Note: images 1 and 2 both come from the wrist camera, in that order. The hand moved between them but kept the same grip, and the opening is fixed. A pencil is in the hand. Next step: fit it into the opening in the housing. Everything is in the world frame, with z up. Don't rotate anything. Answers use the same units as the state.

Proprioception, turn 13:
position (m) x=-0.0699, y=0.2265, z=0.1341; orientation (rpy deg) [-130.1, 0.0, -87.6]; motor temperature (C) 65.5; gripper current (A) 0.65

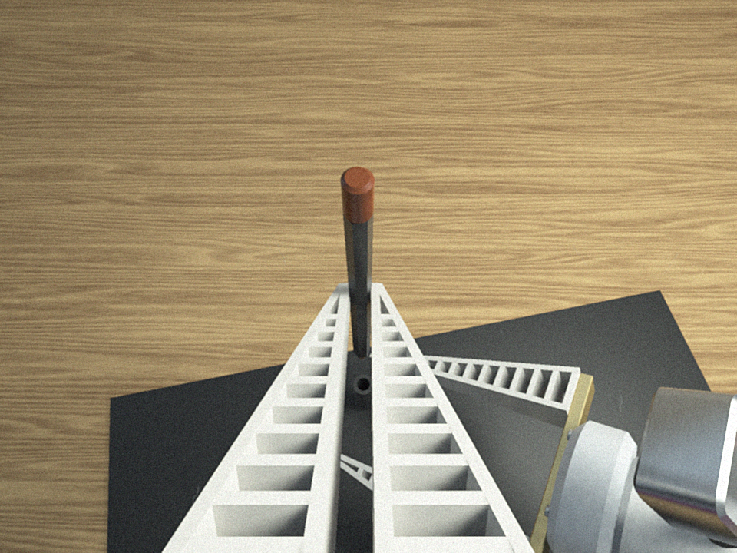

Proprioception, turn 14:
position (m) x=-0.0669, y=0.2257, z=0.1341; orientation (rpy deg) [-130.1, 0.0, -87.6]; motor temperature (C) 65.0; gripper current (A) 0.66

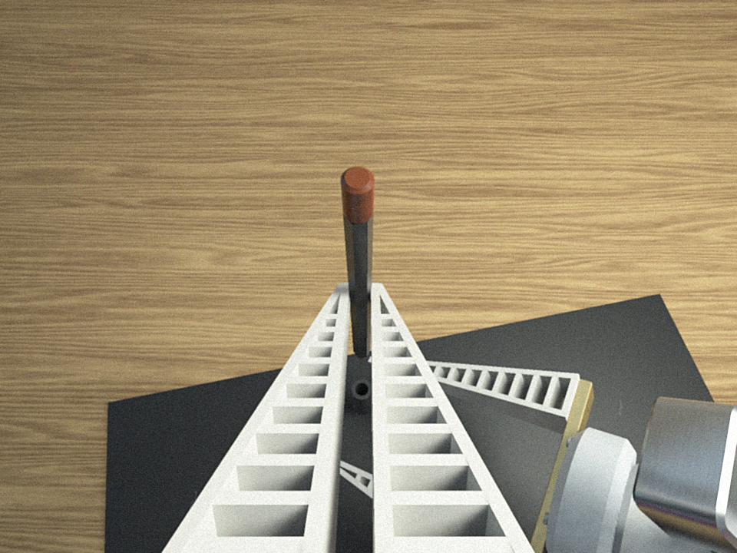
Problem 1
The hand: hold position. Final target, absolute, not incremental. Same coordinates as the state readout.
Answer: x=-0.0669, y=0.2257, z=0.1341
